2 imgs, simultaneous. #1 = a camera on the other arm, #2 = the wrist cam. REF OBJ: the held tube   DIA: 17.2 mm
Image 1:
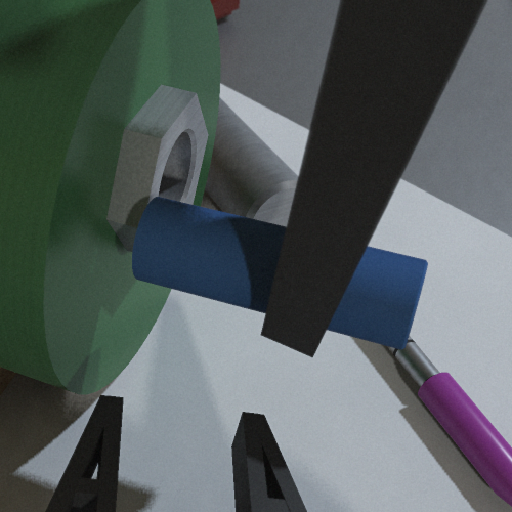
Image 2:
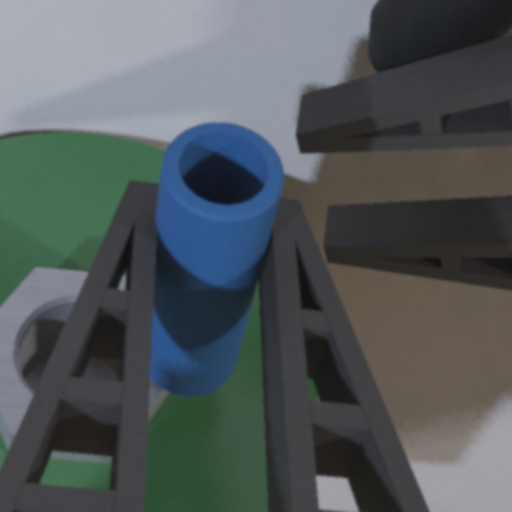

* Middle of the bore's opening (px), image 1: (177, 179)
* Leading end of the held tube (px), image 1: (148, 238)
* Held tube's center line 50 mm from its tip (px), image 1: (397, 301)
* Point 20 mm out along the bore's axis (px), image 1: (265, 203)
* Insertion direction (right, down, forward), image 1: [-0.92, -0.29, 0.26]
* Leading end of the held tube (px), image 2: (188, 350)
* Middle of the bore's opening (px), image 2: (76, 350)
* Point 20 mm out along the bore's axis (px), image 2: (82, 289)
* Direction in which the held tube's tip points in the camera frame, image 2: [-0.10, 0.67, 0.73]
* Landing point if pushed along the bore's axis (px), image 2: (187, 355)
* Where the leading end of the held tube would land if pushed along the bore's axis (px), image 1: (140, 236)

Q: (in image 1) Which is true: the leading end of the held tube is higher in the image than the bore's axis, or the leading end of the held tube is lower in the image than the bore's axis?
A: Lower

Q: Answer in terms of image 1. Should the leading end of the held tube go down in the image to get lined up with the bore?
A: No

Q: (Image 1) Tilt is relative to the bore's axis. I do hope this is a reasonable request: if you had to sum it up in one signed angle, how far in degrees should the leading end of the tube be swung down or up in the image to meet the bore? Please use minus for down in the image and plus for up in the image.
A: +2°

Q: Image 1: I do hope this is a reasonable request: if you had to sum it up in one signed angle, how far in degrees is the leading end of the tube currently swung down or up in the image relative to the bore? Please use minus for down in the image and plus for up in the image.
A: -2°

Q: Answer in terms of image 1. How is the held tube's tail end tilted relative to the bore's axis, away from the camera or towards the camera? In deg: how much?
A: 0°

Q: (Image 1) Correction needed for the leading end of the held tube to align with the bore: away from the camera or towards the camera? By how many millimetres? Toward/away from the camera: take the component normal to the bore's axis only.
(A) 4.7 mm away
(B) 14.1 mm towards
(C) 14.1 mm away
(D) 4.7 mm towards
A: C

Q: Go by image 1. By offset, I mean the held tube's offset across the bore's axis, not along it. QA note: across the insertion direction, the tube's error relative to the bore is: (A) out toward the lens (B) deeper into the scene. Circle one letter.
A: A
